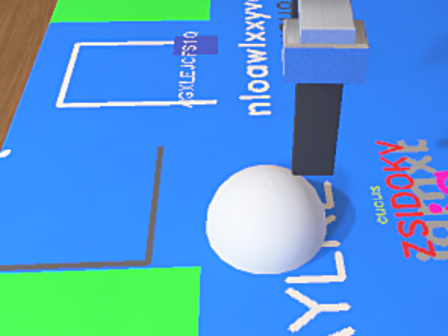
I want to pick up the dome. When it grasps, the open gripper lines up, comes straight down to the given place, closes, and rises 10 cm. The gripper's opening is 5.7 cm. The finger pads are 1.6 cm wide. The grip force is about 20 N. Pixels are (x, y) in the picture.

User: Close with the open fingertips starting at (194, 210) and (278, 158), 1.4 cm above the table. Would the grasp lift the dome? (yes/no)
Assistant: no
